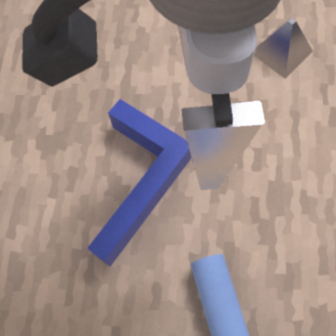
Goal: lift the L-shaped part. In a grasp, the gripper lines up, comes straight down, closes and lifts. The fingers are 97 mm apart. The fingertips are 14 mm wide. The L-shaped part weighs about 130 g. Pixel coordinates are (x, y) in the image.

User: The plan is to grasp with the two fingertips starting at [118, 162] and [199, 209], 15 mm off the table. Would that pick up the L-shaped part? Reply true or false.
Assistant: true
